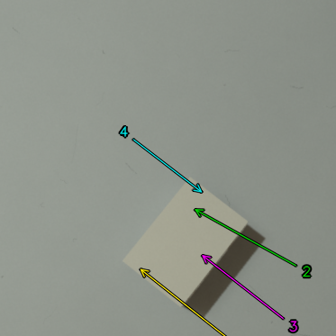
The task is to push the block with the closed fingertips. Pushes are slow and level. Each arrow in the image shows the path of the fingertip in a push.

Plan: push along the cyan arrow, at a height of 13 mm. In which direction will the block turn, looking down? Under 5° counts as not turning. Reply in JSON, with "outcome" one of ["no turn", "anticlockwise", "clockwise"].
{"outcome": "clockwise"}
